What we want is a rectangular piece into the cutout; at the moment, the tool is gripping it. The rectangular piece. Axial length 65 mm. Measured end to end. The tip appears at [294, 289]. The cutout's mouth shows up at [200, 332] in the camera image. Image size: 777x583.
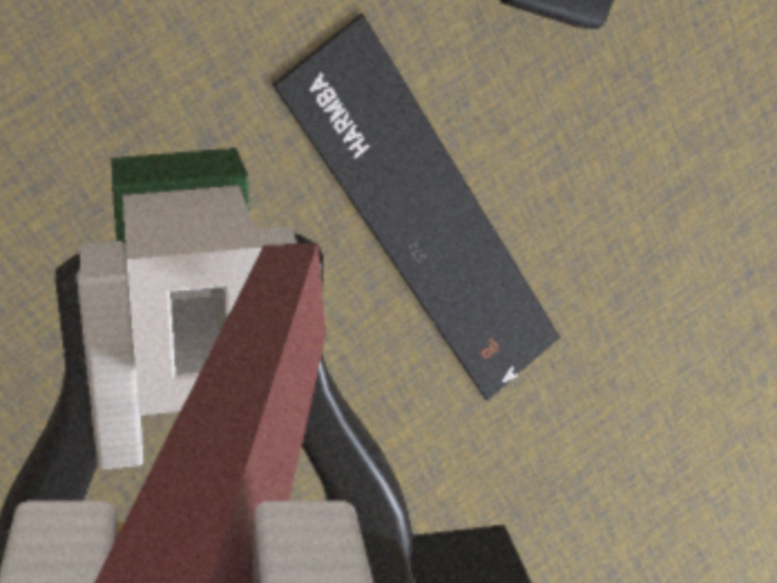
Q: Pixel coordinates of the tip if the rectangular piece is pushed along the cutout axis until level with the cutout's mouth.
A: [289, 276]

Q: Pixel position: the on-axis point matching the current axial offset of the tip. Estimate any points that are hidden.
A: [202, 346]

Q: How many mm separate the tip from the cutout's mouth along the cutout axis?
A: 3.4 mm

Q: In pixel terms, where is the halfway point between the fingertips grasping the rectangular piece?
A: [185, 551]

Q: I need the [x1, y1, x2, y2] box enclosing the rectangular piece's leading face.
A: [263, 242, 326, 334]

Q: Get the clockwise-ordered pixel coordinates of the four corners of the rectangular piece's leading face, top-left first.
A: [263, 244], [317, 242], [326, 333], [272, 334]

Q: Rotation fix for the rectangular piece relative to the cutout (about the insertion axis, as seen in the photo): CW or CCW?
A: CW

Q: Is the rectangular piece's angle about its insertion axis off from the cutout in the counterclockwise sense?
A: Yes.

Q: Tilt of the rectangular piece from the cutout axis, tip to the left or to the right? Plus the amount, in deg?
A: Right, 15°

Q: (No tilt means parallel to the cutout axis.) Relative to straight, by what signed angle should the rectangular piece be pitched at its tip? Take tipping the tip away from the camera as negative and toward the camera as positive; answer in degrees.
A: +11°

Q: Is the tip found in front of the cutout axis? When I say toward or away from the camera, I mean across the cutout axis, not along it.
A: Yes
